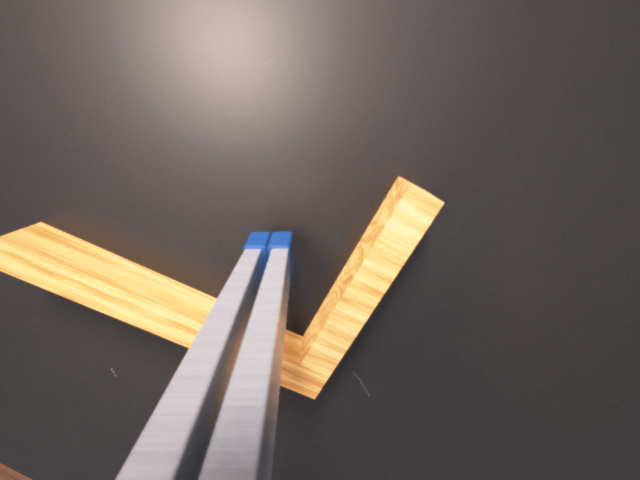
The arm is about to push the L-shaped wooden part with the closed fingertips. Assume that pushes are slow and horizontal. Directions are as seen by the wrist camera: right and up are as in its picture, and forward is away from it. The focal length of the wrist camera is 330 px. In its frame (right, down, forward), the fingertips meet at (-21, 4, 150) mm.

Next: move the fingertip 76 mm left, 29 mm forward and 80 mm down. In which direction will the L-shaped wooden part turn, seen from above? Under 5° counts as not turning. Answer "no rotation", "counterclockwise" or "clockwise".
counterclockwise

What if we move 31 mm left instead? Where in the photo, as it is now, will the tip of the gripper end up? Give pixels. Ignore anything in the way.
(204, 249)

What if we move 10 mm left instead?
(251, 249)

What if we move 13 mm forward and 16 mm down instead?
(276, 281)

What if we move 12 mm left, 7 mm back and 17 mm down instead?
(243, 290)

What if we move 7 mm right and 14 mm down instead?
(287, 280)

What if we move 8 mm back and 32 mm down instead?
(270, 323)
